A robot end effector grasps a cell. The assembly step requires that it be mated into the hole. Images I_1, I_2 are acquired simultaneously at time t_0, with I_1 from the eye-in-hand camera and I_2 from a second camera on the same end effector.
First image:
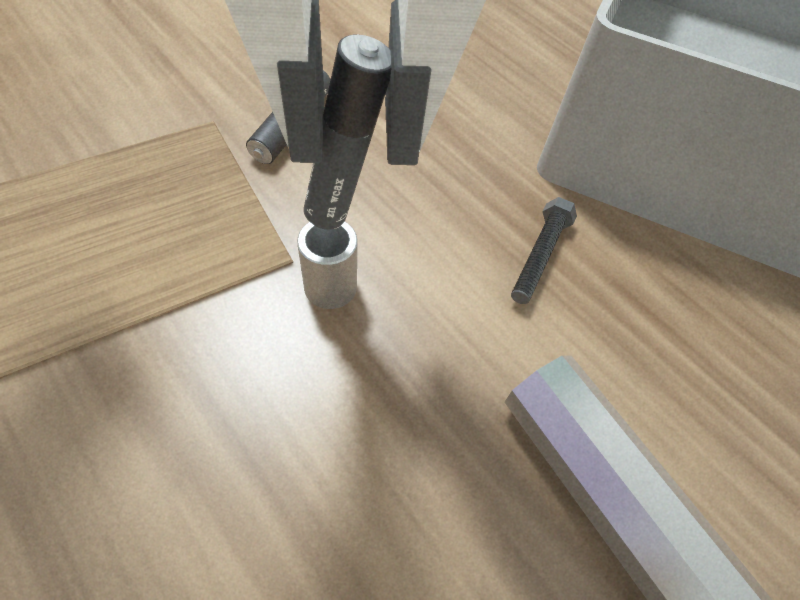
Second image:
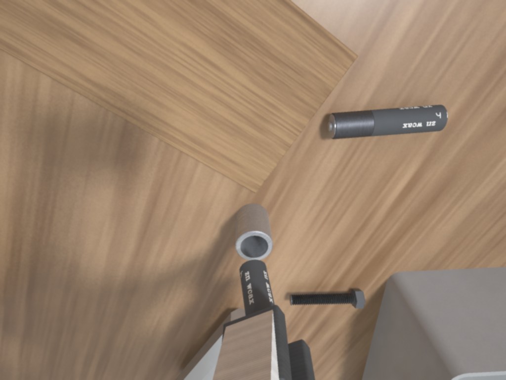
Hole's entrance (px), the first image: [327, 239]
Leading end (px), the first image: [324, 213]
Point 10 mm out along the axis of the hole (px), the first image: [325, 214]
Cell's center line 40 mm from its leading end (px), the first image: [362, 71]
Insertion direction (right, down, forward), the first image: [-0.07, 0.53, 0.85]
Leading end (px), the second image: [252, 267]
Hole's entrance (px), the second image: [254, 246]
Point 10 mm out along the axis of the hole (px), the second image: [255, 263]
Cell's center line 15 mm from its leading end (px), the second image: [258, 302]
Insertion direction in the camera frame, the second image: [-0.04, -0.47, 0.88]
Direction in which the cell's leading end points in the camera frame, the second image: [-0.15, -0.62, 0.77]
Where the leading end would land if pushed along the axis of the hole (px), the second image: [251, 248]
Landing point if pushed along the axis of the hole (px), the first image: [326, 243]
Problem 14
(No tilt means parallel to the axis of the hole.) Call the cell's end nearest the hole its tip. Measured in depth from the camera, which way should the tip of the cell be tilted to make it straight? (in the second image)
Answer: Away from the camera
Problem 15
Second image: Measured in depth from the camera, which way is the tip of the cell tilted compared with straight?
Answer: Toward the camera
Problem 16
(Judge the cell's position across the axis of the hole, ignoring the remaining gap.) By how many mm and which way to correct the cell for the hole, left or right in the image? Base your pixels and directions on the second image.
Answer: 1 mm right
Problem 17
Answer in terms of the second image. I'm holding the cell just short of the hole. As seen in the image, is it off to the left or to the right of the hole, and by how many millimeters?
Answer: To the left, 1 mm
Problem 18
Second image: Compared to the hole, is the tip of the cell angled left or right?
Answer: Left.
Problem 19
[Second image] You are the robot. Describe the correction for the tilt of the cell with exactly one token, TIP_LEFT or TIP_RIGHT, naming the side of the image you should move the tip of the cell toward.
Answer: TIP_RIGHT
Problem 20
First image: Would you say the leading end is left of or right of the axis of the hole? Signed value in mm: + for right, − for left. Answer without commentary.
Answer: 0
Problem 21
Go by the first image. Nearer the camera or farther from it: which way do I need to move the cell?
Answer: Farther from it.
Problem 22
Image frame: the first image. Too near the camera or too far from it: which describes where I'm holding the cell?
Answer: Too near the camera.
